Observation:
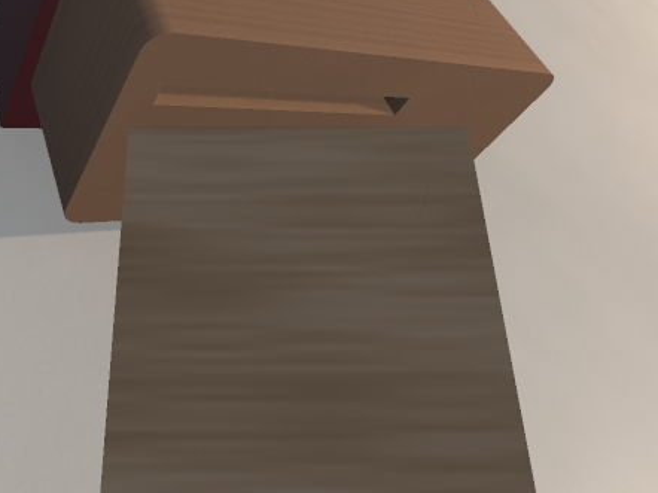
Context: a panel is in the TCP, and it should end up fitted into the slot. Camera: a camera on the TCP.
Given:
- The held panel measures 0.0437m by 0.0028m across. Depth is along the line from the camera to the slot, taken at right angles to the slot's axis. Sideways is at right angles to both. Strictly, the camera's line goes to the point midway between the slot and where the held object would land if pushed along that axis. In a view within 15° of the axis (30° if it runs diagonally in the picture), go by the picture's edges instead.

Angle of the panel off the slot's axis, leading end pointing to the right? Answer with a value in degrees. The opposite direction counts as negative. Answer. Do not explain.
22
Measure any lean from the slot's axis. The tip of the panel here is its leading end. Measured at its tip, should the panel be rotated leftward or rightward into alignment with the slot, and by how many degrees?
Leftward, 22°
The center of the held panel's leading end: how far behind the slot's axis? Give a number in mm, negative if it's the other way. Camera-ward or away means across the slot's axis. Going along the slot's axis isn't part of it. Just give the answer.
-8
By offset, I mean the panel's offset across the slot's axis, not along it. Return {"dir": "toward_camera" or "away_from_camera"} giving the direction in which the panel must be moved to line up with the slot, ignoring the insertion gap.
{"dir": "away_from_camera"}
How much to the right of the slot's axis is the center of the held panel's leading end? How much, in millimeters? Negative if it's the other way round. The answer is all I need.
-2
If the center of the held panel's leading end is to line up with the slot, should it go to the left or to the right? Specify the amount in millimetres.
right, 2 mm
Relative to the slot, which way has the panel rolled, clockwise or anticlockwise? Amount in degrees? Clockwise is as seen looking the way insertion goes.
anticlockwise, 28°
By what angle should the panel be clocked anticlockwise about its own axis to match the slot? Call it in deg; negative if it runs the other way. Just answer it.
-28
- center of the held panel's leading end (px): [297, 131]
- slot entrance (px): [295, 101]
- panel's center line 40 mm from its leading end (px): [315, 471]
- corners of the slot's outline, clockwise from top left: [164, 82], [409, 98], [394, 115], [152, 104]
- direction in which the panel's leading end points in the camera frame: [0.00, -0.88, 0.47]
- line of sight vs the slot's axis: 56°
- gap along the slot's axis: 10 mm
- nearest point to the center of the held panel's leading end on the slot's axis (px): [322, 151]
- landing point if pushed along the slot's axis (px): [269, 79]
